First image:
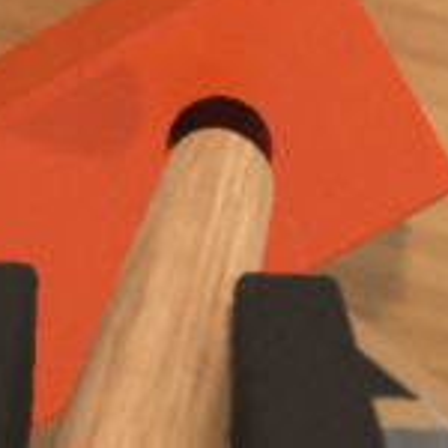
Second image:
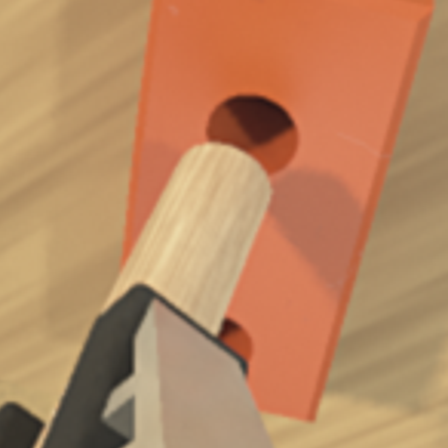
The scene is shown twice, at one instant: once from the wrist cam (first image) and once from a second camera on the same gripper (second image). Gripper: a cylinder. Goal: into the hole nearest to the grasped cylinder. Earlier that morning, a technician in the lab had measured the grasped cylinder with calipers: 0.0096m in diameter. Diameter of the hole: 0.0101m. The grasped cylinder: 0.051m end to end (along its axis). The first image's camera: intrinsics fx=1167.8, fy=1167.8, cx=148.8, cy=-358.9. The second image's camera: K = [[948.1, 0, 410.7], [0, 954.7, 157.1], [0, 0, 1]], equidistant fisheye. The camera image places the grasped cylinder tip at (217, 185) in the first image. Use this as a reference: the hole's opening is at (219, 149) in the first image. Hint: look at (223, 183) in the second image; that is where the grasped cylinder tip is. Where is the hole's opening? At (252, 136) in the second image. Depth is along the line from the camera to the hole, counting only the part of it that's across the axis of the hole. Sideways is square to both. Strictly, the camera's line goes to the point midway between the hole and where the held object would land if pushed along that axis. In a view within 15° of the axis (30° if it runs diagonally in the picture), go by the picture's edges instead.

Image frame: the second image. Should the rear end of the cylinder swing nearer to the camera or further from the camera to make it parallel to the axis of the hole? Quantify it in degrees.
10° nearer
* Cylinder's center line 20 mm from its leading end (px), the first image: (180, 314)
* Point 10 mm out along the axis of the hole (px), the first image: (225, 198)
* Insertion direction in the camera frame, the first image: [0.01, 0.02, 1.00]
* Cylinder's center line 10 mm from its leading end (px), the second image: (191, 254)
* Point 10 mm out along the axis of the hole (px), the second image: (234, 187)
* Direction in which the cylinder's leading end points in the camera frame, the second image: [0.15, -0.61, 0.78]
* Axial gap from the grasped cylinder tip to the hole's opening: 9.7 mm
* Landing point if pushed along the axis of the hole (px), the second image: (241, 134)
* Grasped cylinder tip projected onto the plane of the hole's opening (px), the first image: (212, 139)
